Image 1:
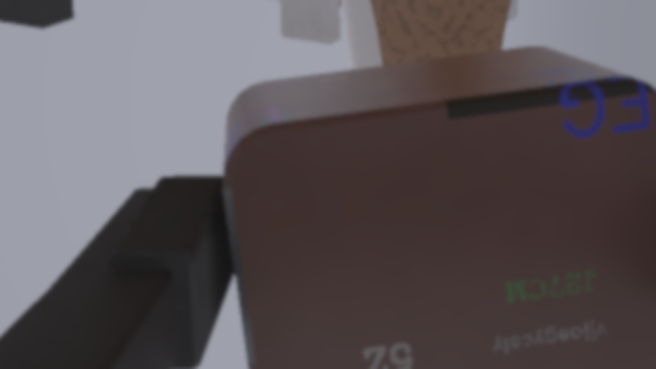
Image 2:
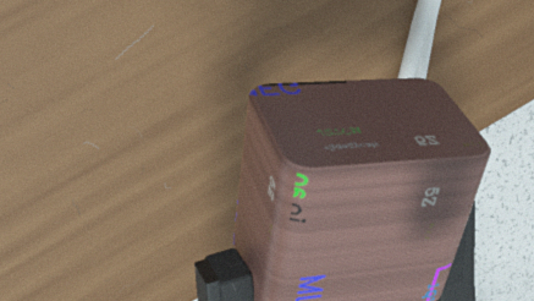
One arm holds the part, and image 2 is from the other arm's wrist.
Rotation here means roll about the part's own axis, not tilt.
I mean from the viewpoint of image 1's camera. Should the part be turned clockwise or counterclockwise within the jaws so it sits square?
Clockwise
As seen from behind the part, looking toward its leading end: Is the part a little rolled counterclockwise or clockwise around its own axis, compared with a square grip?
Counterclockwise
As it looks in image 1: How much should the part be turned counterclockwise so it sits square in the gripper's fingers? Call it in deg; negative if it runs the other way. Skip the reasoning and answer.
-6
